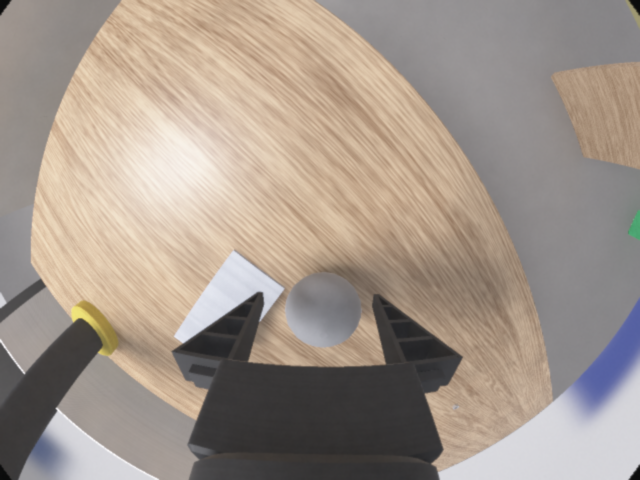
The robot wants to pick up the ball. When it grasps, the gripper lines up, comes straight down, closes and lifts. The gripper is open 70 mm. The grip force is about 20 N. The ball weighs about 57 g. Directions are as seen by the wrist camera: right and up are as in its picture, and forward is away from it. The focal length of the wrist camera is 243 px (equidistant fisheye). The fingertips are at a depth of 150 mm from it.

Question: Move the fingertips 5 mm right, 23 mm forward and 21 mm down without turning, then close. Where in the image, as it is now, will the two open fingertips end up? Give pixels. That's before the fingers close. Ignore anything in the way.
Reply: (278, 318) and (372, 319)

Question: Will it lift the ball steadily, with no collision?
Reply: Yes.

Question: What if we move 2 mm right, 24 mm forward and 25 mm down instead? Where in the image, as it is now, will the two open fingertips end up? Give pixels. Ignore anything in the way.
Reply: (274, 322) and (367, 324)
